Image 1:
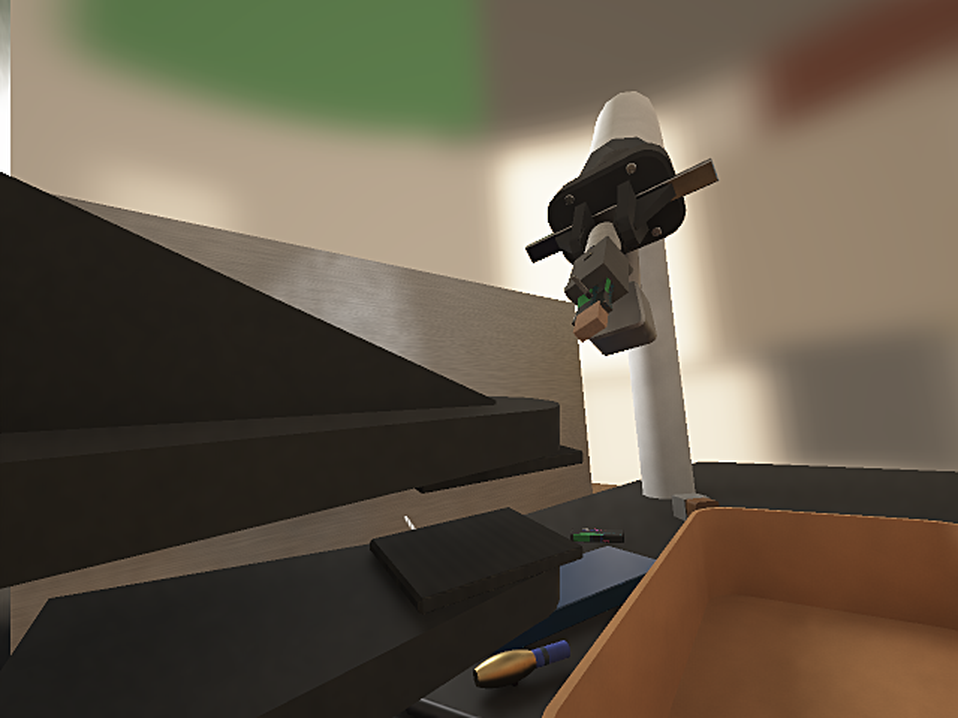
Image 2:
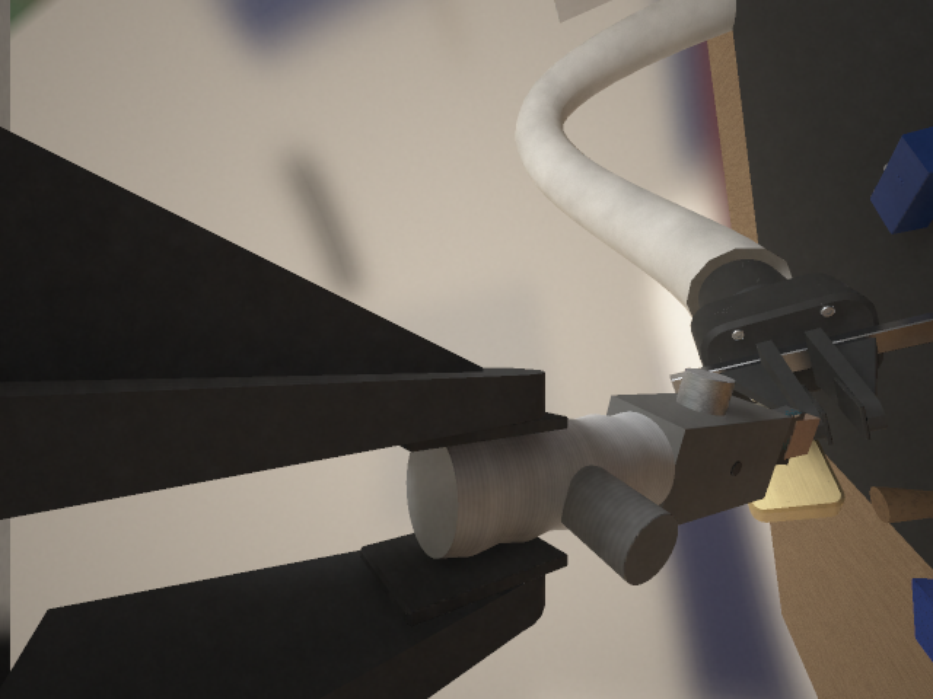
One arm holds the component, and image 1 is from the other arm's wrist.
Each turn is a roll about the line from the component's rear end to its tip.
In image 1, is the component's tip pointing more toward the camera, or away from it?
toward
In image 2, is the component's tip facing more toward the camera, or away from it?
away
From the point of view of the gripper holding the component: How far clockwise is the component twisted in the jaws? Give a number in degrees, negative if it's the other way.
+15
